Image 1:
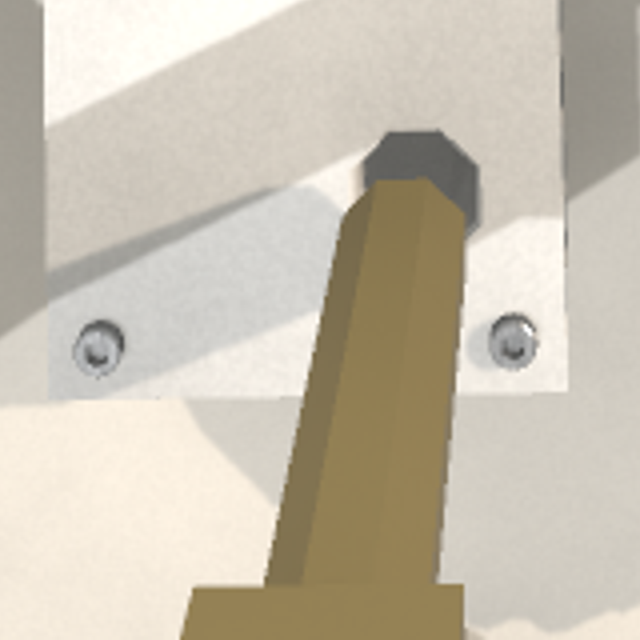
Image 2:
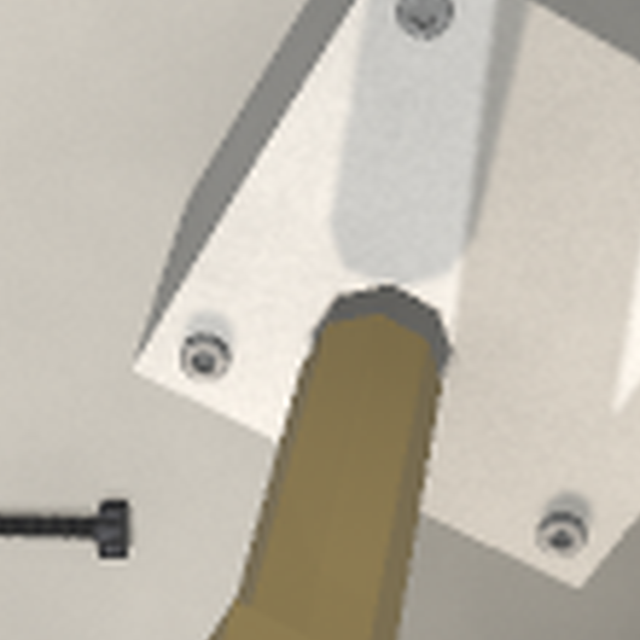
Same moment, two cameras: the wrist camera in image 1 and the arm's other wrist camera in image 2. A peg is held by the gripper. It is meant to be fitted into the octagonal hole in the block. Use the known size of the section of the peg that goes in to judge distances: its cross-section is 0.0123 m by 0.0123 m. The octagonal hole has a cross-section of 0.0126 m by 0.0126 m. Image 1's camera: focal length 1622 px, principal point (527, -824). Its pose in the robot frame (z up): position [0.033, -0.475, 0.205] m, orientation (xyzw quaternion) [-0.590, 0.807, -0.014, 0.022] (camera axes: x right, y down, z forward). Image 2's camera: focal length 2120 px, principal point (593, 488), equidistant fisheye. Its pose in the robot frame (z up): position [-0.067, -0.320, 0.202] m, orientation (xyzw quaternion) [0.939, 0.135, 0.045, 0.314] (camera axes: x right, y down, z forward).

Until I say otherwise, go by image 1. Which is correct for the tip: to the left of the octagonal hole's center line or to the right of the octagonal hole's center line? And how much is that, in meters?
left, 0.0004 m
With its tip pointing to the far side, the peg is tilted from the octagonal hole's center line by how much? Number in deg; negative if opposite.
-3
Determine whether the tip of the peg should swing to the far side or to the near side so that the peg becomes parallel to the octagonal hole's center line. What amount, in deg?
far side, 3°
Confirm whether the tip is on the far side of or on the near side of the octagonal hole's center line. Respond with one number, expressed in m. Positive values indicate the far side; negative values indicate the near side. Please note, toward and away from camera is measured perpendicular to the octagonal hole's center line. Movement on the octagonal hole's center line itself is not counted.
0.0009
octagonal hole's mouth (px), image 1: (415, 197)
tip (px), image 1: (404, 240)
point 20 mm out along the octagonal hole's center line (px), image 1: (395, 325)
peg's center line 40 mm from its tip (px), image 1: (351, 591)
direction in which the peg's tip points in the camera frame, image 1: [0.02, 0.00, 1.00]
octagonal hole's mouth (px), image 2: (381, 347)
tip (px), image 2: (372, 374)
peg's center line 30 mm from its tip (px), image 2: (326, 570)
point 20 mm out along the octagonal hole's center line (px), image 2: (363, 471)
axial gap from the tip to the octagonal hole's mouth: 0.0060 m
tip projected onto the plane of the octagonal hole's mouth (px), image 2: (377, 339)
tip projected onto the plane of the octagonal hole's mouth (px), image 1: (409, 205)
